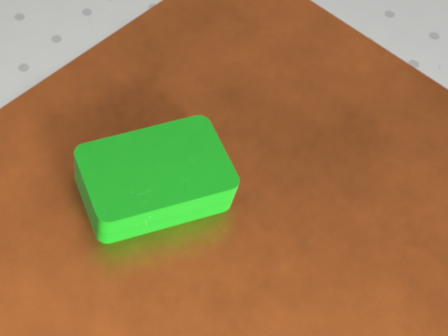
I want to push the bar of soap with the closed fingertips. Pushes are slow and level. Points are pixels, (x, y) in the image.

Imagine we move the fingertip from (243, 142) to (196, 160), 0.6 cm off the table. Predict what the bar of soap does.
It slides along with almost no turn.
